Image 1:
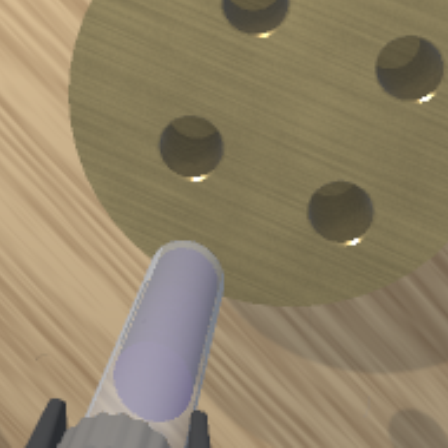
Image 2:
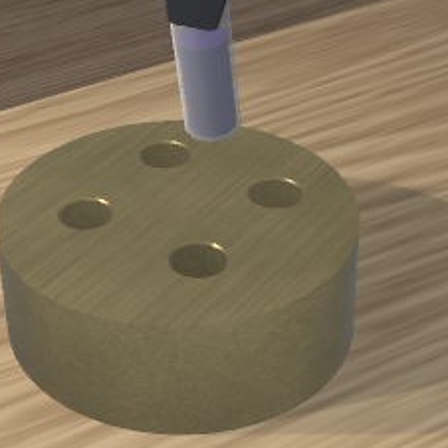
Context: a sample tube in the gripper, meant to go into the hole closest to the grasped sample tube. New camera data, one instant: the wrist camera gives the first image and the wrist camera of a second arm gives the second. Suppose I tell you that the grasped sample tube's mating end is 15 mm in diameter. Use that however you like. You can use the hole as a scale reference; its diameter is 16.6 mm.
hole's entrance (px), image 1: (191, 148)
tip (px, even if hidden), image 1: (187, 274)
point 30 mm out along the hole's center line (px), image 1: (182, 213)
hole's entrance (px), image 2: (198, 259)
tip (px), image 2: (213, 127)
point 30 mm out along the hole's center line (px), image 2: (196, 171)
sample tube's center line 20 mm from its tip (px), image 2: (205, 65)
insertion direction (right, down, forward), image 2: [0.09, 0.87, 0.48]
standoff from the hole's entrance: 43.5 mm
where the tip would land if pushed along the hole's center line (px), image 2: (215, 256)
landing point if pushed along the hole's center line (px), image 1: (199, 165)
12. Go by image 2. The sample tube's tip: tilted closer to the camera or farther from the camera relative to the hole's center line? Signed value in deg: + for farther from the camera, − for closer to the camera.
6
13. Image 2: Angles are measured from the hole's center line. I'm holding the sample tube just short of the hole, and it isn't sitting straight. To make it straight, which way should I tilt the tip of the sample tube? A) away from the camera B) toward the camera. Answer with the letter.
B
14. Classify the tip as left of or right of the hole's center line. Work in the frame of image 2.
right
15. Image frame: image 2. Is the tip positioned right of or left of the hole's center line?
right
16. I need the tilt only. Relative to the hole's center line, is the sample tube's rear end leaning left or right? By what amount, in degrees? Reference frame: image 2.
5° left
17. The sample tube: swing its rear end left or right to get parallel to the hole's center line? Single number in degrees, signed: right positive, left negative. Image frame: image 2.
5
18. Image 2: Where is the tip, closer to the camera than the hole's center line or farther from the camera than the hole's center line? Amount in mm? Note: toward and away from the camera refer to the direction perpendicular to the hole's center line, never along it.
1.1 mm farther
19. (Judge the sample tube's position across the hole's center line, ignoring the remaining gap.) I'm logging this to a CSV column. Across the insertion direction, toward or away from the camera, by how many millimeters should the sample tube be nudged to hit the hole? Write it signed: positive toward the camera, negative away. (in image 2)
1.1
